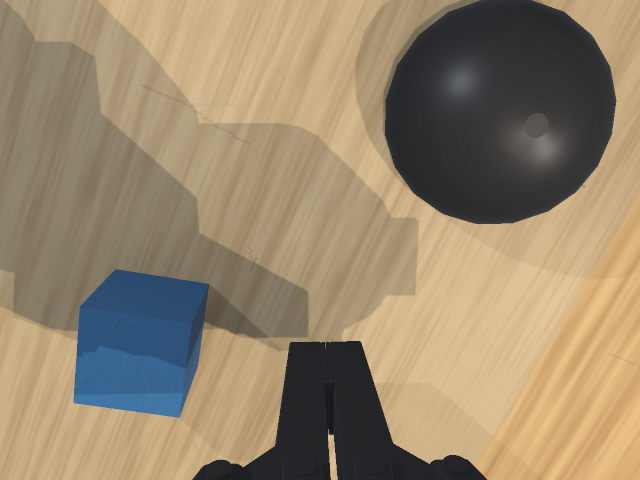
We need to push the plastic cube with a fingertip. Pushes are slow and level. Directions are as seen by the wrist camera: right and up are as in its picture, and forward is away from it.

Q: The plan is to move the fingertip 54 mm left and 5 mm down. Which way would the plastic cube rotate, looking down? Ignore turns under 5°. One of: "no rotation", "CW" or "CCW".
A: CW

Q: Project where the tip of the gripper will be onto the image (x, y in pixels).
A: (132, 385)

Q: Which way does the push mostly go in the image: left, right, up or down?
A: left

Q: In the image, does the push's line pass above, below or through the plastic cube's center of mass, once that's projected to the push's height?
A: Below it
